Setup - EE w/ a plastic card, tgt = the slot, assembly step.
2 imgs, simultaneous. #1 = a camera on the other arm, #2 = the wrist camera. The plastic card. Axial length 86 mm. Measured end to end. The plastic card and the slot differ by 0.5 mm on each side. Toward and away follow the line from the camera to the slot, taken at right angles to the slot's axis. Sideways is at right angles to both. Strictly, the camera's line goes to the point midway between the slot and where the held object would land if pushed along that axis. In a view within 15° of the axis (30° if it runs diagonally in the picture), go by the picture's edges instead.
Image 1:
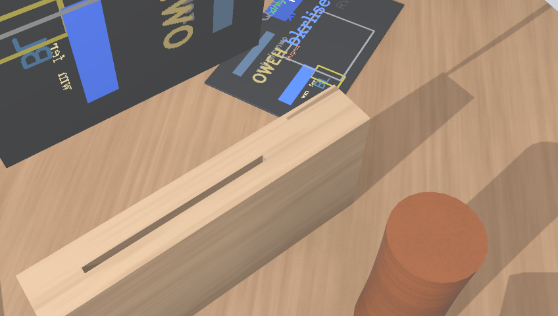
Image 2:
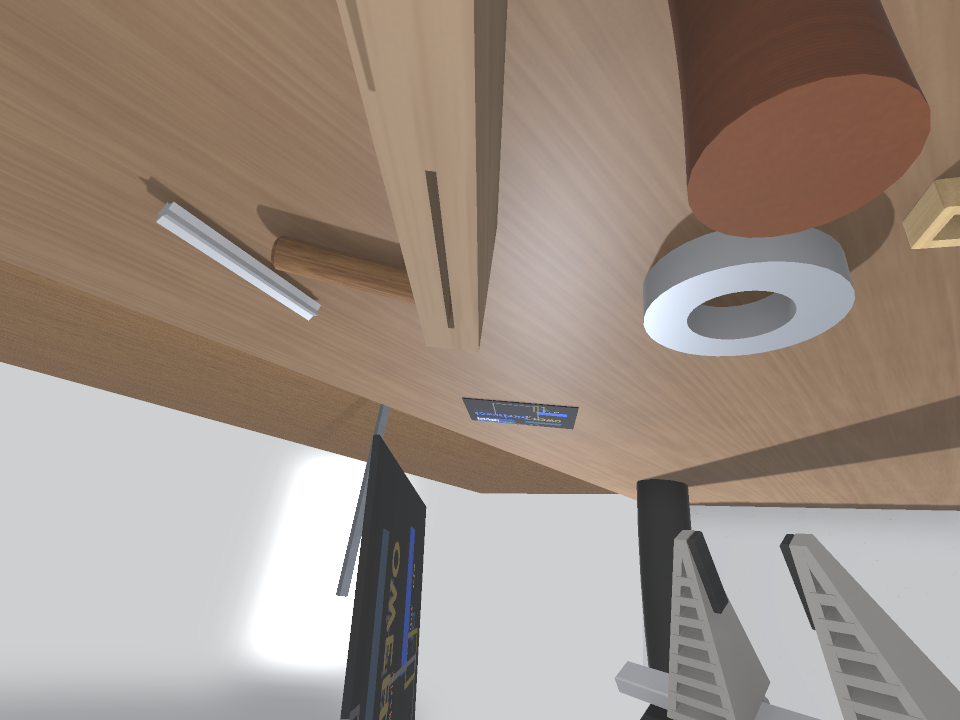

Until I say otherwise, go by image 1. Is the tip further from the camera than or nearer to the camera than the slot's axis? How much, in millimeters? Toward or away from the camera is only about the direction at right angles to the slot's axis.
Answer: Nearer, 1.1 mm

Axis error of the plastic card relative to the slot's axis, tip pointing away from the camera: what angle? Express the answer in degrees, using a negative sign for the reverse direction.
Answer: 6.2

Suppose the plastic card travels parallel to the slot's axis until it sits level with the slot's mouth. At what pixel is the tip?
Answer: (179, 214)

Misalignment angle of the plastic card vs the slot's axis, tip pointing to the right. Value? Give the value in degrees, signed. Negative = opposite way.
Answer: -5.3

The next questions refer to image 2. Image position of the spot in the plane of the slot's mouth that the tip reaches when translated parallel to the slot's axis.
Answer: (448, 271)

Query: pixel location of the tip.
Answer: (407, 480)

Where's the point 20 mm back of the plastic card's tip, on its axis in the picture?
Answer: (398, 606)

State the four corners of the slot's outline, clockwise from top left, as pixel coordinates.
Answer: (425, 172), (436, 173), (454, 327), (447, 327)

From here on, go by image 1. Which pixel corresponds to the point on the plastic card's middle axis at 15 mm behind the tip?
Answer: (135, 47)

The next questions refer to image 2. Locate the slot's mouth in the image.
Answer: (443, 269)

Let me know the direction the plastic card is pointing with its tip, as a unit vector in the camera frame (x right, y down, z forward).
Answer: [0.00, -0.89, 0.46]

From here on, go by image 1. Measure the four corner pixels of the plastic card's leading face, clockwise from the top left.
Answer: (12, 161), (250, 45), (253, 48), (14, 165)

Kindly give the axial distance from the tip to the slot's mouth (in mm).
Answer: 46.3 mm

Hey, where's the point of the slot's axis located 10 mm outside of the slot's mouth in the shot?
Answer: (173, 190)

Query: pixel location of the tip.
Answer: (143, 99)

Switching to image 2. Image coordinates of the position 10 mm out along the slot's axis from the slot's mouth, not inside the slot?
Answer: (436, 307)

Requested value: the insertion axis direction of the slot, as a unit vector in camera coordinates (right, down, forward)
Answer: [0.13, -0.90, 0.41]

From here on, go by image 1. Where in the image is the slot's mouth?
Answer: (179, 210)

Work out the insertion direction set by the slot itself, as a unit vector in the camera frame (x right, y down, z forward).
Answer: [0.00, 0.56, 0.83]

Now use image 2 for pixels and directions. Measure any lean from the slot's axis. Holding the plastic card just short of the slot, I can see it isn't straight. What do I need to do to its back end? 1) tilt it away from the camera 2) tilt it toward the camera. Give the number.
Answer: 1

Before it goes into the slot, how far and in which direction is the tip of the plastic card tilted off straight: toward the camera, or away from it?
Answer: 4.7° away from the camera

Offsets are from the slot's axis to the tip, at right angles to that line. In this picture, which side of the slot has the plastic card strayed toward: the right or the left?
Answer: It has strayed toward the right.

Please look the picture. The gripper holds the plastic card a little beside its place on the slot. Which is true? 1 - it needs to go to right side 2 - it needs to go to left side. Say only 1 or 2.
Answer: 2
